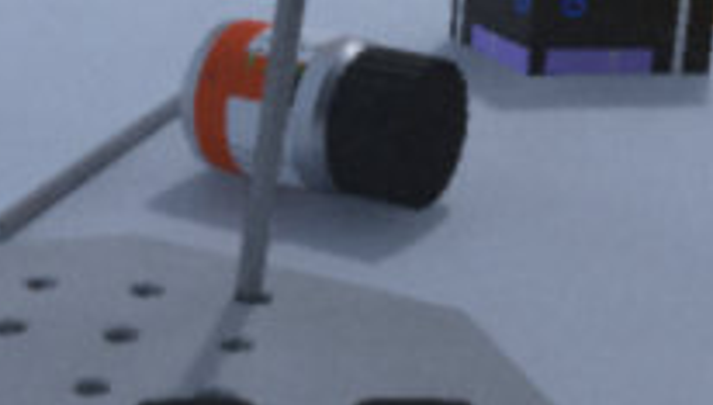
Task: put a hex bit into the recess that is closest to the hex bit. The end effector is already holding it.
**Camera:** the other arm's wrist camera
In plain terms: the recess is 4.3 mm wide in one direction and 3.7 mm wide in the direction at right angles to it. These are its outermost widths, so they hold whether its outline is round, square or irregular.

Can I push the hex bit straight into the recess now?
No. Swing the hex bit's back end 6 deg to the left and 2 deg further from the camera, pivoting on its tip. Shift the hex bit 0.6 mm to the right and 1.6 mm nearer to the camera. Then push it straight in.
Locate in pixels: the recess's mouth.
(253, 297)
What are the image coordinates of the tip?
(248, 290)
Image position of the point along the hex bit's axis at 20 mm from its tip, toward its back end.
(271, 132)
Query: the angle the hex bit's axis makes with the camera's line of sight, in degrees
66
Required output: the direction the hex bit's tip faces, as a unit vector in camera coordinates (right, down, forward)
[-0.15, 0.84, 0.53]
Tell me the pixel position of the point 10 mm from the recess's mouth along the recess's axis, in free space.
(256, 217)
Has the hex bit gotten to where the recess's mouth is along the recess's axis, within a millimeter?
yes
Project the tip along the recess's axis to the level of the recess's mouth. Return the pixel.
(248, 292)
